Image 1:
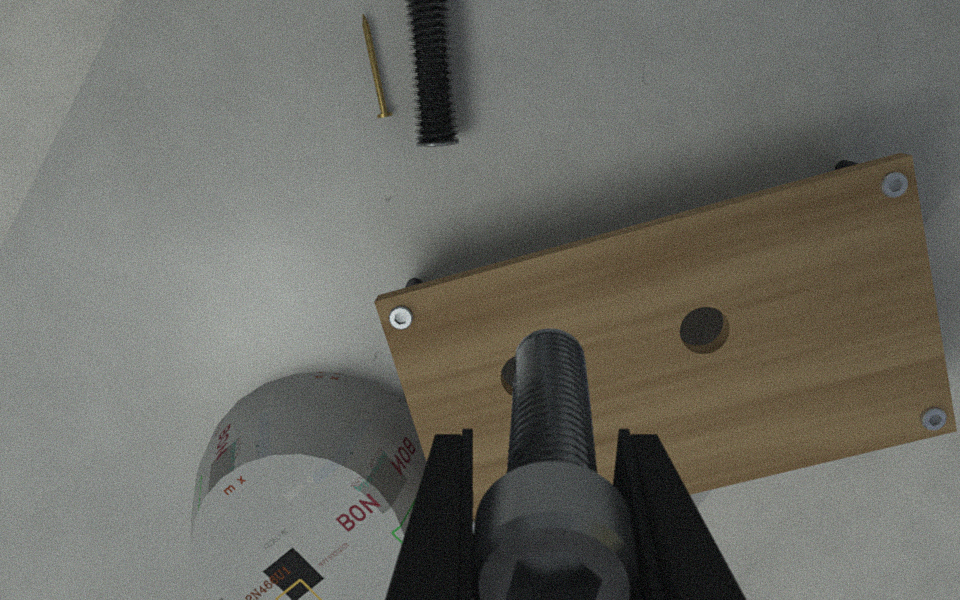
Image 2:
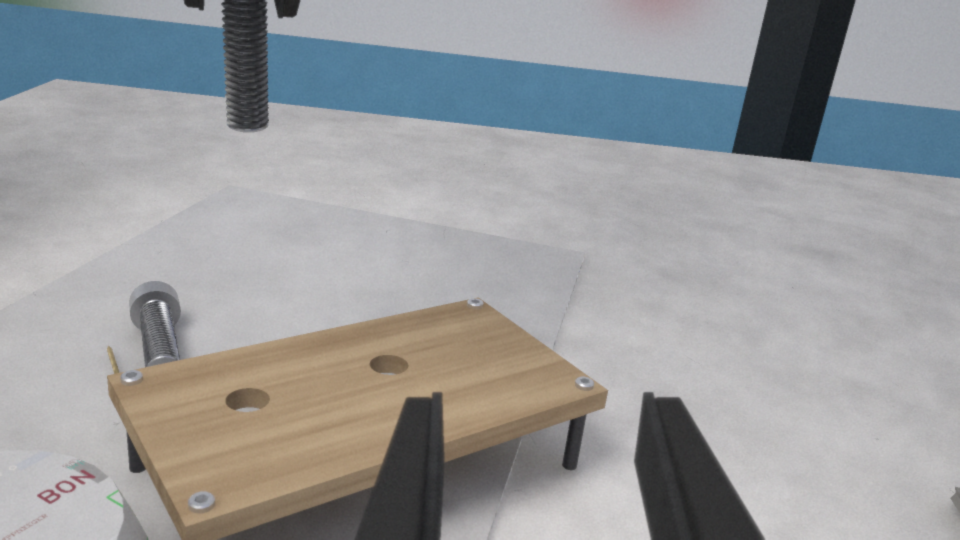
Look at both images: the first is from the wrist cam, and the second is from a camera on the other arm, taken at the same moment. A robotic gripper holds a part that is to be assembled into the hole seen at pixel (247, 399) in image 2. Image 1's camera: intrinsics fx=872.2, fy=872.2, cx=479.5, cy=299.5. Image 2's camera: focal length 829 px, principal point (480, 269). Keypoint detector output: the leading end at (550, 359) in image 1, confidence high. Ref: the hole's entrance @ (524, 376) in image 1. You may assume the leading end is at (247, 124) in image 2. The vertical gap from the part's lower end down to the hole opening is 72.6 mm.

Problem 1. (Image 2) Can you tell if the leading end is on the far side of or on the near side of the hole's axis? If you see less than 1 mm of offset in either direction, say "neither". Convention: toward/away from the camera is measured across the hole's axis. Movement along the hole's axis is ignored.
far side
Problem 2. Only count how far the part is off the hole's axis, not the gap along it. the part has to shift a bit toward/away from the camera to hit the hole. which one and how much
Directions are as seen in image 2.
toward, 29.9 mm
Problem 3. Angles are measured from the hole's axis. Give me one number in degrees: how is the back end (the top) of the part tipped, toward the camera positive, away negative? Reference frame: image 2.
+8°
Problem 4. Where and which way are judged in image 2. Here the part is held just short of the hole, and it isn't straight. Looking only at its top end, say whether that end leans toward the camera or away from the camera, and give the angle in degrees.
Toward the camera, 8°
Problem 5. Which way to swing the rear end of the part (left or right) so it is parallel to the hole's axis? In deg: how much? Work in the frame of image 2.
right, 1°
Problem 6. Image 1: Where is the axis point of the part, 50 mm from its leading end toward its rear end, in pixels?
(553, 557)
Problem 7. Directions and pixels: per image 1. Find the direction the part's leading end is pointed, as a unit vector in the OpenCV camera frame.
[0.07, -0.39, 0.92]
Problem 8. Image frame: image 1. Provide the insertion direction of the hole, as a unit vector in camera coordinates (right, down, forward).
[0.04, -0.26, 0.96]
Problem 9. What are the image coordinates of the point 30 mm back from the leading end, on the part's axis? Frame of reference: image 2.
(244, 19)
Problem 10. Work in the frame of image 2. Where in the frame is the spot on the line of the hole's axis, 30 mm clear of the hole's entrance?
(247, 306)
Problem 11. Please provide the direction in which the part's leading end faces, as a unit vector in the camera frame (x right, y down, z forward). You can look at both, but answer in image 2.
[-0.12, 0.85, 0.52]
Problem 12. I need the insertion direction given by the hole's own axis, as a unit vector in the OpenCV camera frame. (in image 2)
[-0.11, 0.91, 0.40]
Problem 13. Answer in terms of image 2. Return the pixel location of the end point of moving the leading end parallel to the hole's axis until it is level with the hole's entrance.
(248, 347)
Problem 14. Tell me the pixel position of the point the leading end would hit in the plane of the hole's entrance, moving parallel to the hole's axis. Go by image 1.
(538, 263)
